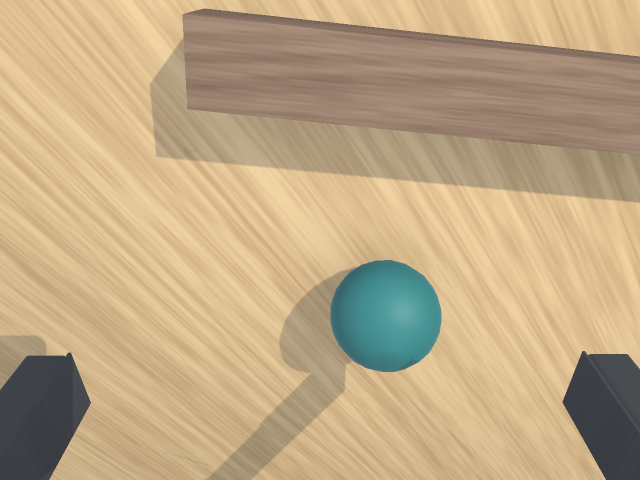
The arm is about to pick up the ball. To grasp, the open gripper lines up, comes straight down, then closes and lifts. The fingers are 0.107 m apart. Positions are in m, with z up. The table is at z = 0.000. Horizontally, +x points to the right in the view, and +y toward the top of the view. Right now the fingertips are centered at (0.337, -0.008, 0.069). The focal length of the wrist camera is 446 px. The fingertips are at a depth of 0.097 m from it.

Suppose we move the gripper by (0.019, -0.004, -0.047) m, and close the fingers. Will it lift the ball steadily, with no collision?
No

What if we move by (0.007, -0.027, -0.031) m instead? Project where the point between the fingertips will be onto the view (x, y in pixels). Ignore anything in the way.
(347, 363)

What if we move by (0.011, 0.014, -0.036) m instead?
(365, 240)

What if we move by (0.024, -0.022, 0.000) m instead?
(421, 443)

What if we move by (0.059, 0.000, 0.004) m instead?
(606, 393)

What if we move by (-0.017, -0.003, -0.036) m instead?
(265, 288)

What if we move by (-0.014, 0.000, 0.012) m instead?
(251, 425)

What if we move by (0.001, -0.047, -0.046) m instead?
(326, 372)
